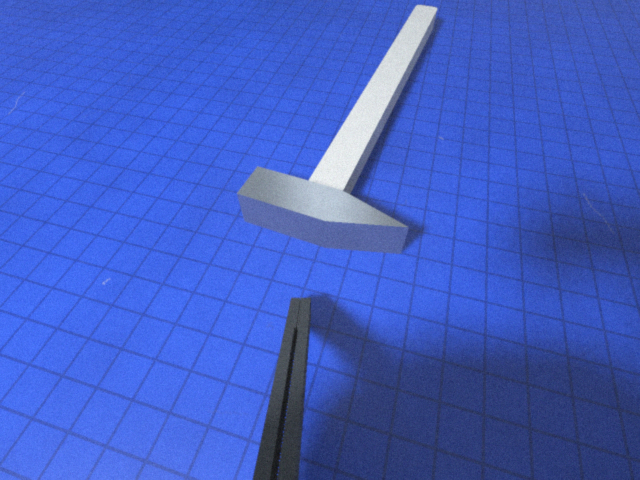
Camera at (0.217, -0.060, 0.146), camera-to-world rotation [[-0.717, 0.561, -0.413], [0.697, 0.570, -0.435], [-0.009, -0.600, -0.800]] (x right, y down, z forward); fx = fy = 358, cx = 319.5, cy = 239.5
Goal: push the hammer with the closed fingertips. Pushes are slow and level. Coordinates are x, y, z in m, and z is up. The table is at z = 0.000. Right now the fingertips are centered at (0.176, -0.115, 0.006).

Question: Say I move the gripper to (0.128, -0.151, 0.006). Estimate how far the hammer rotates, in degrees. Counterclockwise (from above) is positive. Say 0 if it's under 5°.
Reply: 0

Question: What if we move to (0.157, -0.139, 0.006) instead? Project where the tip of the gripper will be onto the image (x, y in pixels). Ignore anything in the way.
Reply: (297, 249)

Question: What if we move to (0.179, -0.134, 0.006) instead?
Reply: (267, 285)

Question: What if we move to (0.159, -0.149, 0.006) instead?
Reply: (281, 241)

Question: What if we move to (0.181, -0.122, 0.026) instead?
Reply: (276, 281)

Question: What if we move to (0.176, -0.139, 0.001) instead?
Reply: (267, 279)

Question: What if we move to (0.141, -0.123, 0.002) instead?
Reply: (344, 254)
